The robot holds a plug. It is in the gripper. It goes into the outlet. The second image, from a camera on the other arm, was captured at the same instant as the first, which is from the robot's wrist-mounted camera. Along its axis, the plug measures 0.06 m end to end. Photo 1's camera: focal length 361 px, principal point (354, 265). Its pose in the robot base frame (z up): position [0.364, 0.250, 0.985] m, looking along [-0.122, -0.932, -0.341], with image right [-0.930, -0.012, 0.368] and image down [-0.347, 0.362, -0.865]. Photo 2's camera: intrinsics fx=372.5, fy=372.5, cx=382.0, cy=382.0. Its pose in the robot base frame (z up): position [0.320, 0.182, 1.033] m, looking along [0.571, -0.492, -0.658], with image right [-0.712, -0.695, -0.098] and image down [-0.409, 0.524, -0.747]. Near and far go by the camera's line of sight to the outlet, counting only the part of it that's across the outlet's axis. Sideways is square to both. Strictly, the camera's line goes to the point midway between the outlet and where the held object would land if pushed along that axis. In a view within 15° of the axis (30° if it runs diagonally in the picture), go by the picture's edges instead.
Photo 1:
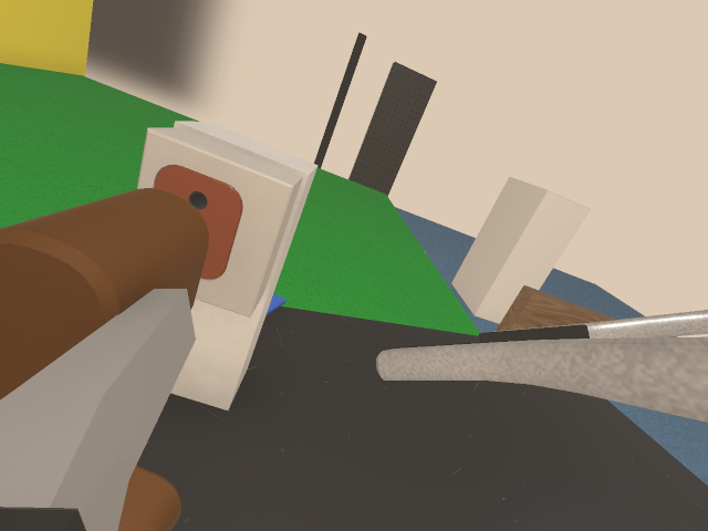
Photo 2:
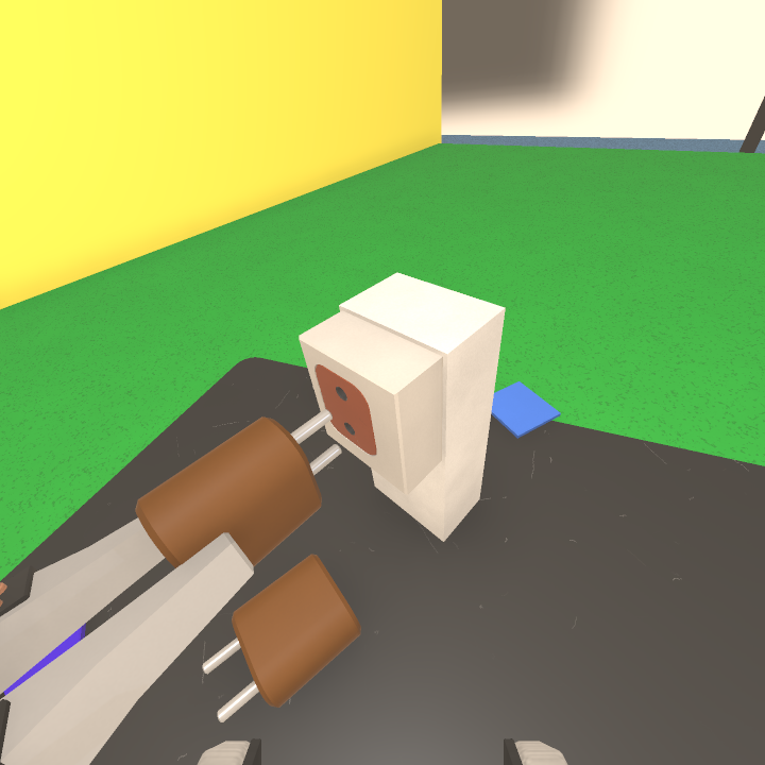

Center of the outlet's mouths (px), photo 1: (191, 226)
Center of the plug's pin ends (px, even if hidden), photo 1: (186, 241)
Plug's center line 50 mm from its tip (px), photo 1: (74, 316)
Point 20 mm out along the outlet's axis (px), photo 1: (162, 243)
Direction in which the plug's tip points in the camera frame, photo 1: [0.01, -0.36, 0.93]
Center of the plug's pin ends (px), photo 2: (334, 431)
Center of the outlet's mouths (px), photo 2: (345, 412)
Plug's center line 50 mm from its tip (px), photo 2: (208, 529)
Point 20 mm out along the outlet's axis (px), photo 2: (303, 444)
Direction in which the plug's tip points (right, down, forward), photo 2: [0.70, -0.52, 0.49]
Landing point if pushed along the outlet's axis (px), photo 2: (350, 418)
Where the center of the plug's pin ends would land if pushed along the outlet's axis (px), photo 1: (196, 234)
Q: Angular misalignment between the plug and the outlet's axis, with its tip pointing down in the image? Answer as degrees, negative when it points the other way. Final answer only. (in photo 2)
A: 0
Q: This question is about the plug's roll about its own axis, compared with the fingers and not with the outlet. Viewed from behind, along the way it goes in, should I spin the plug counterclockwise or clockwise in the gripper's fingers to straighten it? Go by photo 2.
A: counterclockwise
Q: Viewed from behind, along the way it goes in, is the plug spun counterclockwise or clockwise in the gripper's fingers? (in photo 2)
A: clockwise
